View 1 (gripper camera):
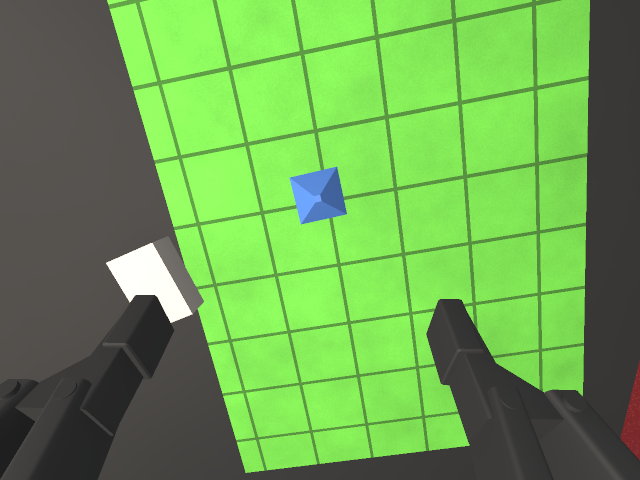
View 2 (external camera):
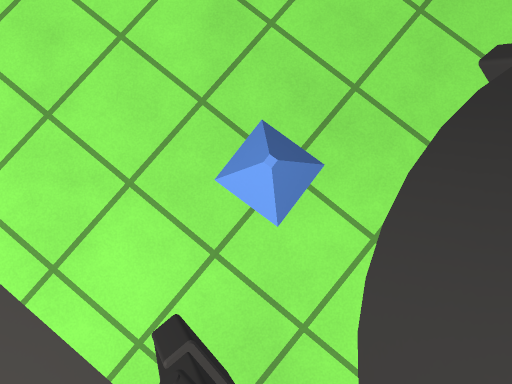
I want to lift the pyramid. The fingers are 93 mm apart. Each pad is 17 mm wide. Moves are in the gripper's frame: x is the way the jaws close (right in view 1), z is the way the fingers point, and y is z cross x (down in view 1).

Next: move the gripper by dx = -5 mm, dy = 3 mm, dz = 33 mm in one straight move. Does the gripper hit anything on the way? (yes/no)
no

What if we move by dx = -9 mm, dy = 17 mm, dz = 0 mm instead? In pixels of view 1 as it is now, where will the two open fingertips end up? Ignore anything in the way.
(158, 340) and (398, 344)

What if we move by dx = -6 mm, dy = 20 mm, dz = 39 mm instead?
(201, 275) and (388, 277)

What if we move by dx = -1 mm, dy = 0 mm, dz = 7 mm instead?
(171, 299) and (423, 302)
